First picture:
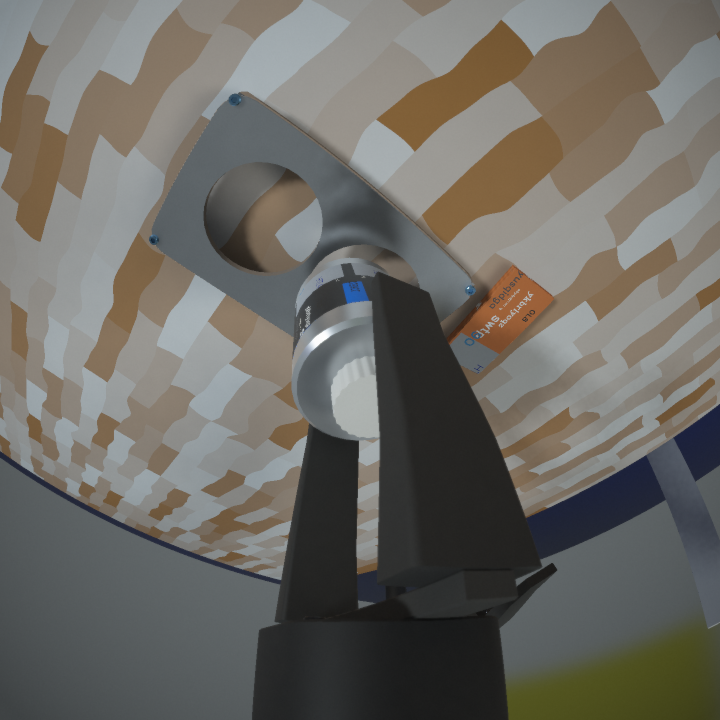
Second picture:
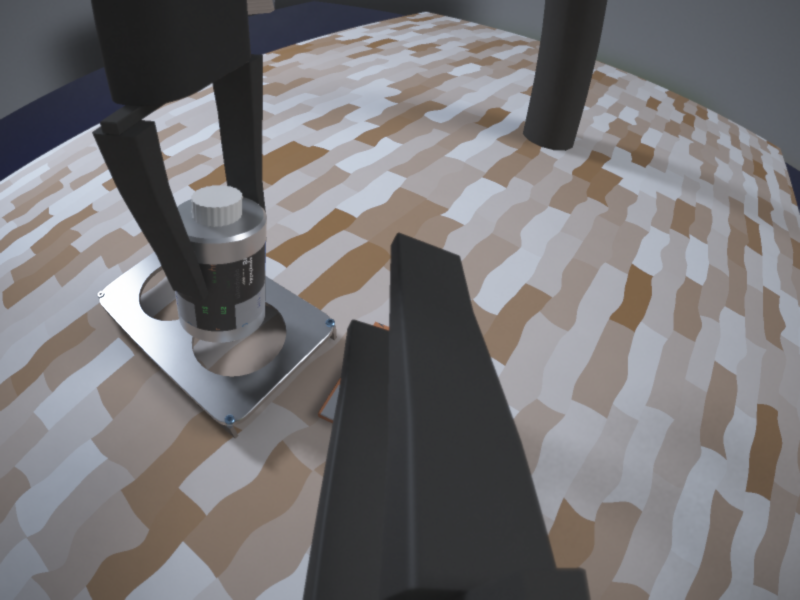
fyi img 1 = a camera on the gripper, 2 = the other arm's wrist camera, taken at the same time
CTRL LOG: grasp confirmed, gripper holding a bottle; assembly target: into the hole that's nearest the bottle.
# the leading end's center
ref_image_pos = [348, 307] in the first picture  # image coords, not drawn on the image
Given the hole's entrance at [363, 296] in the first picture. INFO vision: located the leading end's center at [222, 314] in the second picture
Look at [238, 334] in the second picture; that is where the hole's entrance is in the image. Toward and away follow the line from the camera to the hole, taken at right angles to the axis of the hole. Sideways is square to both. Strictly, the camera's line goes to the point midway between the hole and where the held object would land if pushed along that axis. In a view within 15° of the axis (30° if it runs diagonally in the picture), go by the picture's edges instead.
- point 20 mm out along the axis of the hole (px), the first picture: [363, 315]
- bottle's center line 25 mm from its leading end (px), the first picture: [354, 328]
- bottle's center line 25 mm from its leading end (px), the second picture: [219, 284]
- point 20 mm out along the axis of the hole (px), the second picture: [232, 316]
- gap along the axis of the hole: 18 mm
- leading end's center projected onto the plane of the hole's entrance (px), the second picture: [227, 330]
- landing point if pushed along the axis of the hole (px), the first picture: [350, 291]
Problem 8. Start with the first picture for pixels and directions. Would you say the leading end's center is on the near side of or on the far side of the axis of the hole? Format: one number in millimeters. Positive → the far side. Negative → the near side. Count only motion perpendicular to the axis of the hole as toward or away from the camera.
-3
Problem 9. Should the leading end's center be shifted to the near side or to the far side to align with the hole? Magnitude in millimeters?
far side, 3 mm
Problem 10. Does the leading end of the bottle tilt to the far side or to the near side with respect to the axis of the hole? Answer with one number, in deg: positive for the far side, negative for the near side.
+10
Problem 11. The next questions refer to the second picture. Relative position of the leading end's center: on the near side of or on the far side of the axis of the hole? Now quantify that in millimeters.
far side, 7 mm
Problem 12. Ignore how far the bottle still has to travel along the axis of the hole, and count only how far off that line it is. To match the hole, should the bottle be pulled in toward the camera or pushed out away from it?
Pulled in
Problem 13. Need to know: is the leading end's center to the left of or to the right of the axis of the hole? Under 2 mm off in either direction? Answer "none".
left
